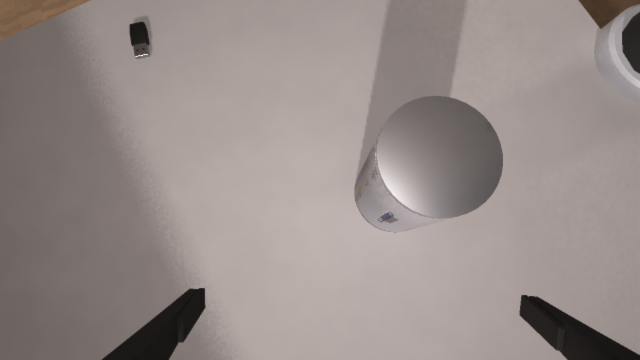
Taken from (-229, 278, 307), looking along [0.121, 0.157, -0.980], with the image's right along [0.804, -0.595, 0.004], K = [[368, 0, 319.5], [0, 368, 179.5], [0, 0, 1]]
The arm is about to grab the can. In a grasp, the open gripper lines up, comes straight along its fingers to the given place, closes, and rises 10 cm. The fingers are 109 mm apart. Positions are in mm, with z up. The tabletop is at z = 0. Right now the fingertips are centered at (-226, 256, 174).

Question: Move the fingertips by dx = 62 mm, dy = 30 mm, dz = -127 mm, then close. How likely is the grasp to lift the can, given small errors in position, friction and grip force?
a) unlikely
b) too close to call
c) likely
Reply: c

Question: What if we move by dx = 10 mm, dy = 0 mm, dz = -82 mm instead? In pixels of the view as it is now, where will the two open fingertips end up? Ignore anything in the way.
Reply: (263, 270) and (454, 274)

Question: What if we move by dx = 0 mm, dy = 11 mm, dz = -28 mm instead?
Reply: (211, 269) and (467, 275)

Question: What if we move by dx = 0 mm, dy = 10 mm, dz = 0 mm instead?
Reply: (190, 274) and (500, 281)

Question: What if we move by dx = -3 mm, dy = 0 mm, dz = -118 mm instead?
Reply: (255, 279) and (420, 283)

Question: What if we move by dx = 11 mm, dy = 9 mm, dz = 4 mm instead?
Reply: (214, 258) and (531, 265)

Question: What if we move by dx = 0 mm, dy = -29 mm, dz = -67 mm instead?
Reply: (276, 330) and (488, 335)
